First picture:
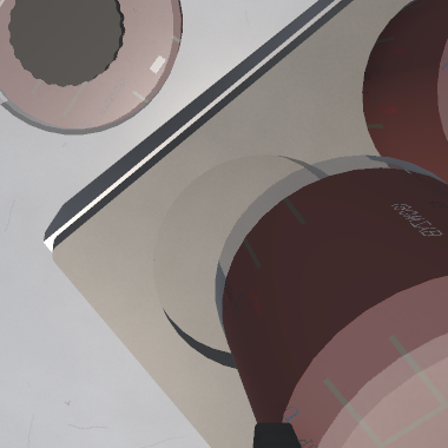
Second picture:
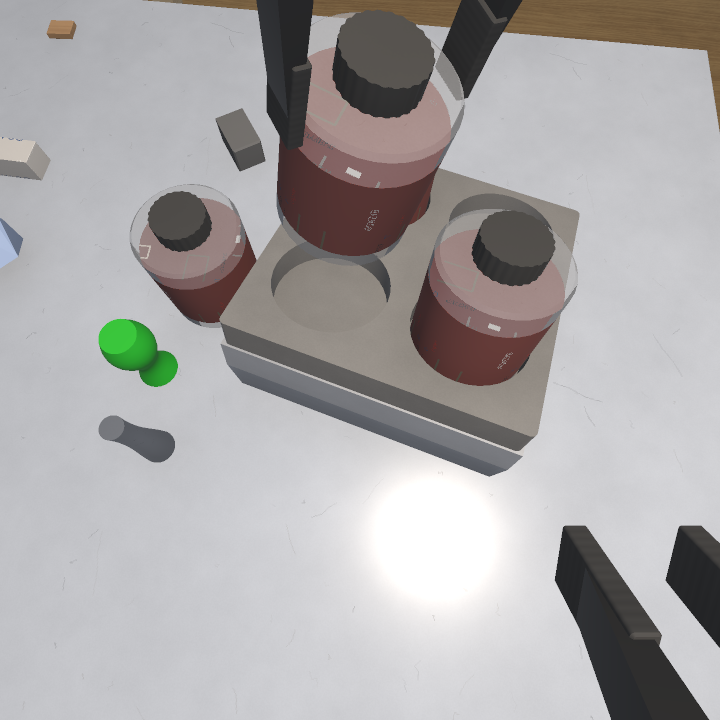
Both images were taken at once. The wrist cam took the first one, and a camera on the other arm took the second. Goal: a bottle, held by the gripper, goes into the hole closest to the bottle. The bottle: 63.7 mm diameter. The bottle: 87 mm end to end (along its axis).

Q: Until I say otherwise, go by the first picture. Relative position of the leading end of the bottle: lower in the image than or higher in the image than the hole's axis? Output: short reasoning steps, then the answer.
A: Leading end at (345, 278), hole at (262, 264)
Gap along the axis ≈ 45.8 mm
Pushed straight in, it lands at (289, 245)
Its miss has a component of 18.3 px up in the image
Scale that way ≈ 3.27 px/mm
Offset = 18.3 / 3.27 = 5.6 mm
=> higher

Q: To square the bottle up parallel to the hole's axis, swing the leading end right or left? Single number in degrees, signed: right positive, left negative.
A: 0

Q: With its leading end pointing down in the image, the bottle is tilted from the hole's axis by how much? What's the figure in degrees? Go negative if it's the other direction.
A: -15

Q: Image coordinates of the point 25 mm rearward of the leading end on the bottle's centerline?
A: (386, 332)

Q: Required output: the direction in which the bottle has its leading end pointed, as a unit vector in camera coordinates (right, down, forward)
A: [0.00, -0.31, 0.95]

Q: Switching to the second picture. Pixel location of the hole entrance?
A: (331, 282)

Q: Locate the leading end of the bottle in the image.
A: (342, 208)

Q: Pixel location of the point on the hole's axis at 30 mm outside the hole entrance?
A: (333, 244)

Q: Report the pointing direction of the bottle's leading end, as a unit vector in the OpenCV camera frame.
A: [-0.19, 0.29, 0.94]

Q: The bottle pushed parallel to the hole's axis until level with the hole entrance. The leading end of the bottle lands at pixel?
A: (339, 270)
